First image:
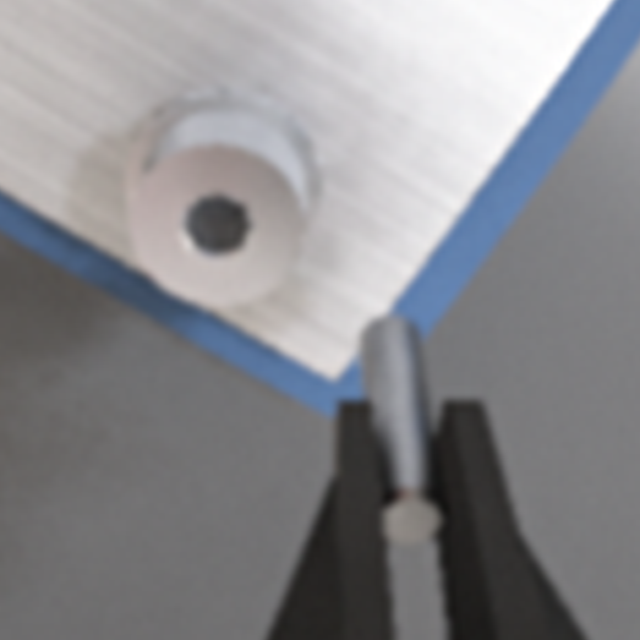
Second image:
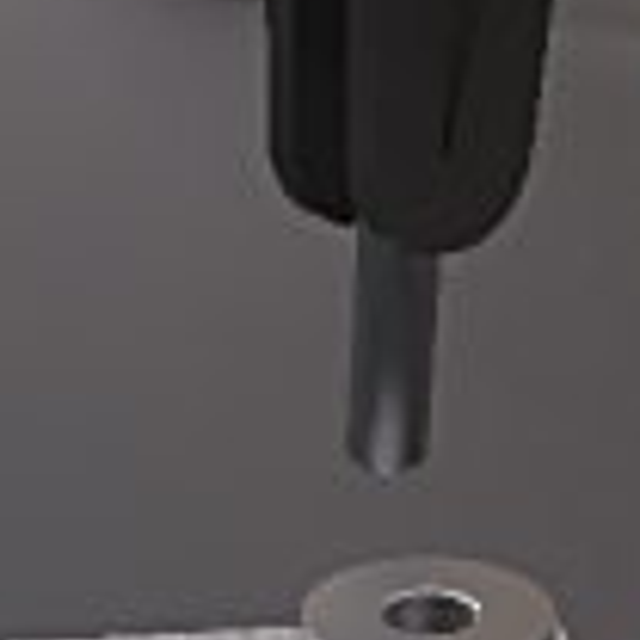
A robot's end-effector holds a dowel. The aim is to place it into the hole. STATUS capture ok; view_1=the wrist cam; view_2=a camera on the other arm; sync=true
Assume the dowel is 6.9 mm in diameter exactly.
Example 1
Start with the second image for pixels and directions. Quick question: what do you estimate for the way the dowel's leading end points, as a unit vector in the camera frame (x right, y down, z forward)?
[-0.06, 0.97, 0.24]

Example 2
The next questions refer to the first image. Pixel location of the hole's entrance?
[217, 226]

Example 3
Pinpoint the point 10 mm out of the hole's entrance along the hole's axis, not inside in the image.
[211, 265]

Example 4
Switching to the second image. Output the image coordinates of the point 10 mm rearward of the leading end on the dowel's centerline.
[392, 347]

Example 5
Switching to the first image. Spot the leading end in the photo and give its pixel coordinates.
[389, 337]

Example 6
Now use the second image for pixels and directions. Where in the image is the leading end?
[385, 461]

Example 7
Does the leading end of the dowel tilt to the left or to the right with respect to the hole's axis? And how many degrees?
left, 3°

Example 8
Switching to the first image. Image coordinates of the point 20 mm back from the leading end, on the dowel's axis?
[401, 444]

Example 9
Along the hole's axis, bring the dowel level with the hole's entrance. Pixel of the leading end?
[387, 325]

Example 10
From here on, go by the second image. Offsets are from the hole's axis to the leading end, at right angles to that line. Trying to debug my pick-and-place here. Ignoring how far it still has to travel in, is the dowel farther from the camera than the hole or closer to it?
Farther

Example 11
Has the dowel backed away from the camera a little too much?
Yes

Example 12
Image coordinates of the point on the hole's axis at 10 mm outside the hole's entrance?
[431, 488]

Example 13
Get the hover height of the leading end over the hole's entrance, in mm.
2.8 mm

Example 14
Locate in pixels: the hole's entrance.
[429, 611]

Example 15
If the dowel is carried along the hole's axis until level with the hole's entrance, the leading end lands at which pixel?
[385, 492]

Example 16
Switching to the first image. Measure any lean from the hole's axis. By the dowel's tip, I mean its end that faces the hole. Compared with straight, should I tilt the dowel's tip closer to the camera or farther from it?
Farther from the camera.
